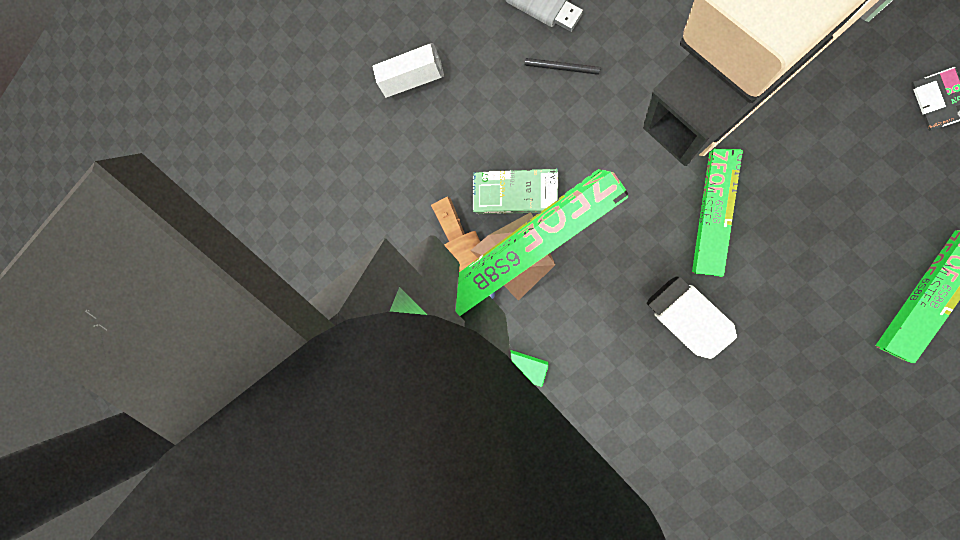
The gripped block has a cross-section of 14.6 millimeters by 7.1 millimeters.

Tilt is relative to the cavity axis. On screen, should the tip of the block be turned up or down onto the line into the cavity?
up
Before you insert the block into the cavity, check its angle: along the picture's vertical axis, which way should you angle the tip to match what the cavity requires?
Up
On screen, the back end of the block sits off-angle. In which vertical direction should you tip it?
Down
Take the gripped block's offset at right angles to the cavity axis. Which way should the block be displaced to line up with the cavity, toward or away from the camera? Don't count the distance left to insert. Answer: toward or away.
toward
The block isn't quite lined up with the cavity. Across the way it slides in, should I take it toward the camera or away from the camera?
toward
